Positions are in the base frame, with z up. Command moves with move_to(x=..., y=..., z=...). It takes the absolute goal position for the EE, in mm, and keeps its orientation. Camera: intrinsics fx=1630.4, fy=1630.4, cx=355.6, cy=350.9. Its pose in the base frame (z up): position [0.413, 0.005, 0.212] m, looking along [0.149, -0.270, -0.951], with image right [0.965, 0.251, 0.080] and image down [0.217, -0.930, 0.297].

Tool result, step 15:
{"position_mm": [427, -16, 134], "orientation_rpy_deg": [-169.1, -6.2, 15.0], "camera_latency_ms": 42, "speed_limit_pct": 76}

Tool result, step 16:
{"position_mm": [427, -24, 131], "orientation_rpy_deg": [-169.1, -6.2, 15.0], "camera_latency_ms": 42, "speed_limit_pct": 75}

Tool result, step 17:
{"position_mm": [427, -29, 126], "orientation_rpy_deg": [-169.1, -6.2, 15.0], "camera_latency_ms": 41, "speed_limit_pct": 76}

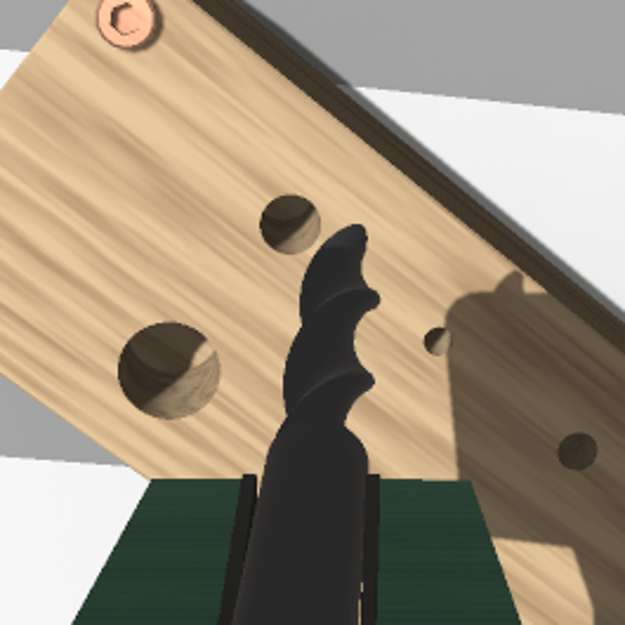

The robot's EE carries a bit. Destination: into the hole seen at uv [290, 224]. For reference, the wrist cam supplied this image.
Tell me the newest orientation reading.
[-169.1, -6.2, 15.0]
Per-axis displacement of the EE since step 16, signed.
[0, -5, -5]
